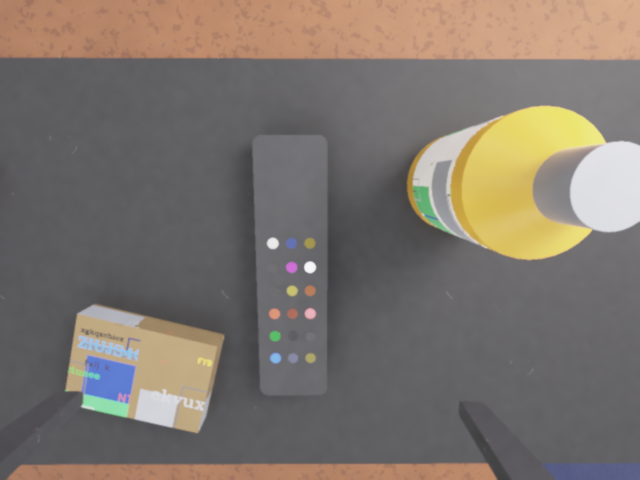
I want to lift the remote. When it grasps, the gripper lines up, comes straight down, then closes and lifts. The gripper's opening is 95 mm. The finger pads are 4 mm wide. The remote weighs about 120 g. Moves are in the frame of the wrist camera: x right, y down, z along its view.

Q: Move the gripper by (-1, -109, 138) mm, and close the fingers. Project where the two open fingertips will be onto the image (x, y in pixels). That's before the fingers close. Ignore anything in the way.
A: (225, 131) and (373, 136)

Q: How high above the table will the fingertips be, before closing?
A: 11 mm

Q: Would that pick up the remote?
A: No.
